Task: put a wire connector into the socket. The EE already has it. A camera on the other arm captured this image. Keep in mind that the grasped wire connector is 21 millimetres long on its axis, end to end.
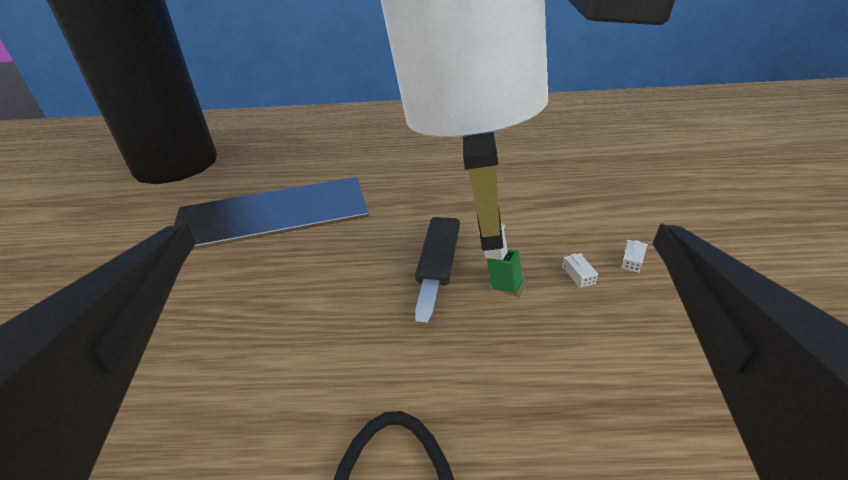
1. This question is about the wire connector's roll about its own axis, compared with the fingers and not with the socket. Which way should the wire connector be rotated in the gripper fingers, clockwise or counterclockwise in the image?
Counterclockwise
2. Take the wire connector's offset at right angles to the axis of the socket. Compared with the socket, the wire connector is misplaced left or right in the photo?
Left
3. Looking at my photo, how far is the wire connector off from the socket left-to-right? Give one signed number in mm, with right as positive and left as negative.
-3.6 mm
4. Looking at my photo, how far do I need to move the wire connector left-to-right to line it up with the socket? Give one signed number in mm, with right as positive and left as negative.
+3.6 mm
